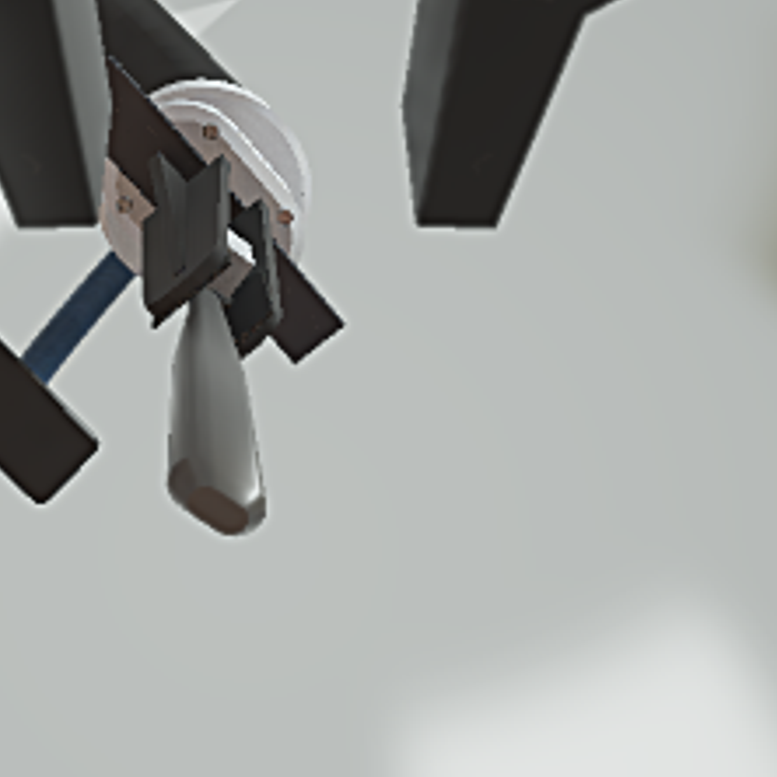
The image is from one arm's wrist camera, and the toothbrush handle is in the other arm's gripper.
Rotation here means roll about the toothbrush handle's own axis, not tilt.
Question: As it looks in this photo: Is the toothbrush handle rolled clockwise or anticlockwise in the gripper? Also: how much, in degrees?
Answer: Anticlockwise, 12.8°
